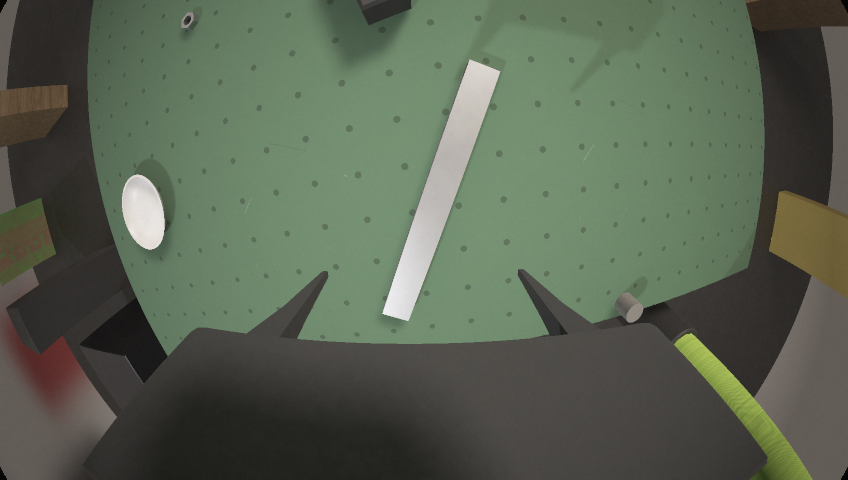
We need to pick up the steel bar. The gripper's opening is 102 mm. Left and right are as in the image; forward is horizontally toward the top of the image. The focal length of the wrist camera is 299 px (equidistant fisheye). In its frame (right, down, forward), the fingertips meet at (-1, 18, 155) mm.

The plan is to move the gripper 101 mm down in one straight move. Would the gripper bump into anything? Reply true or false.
false
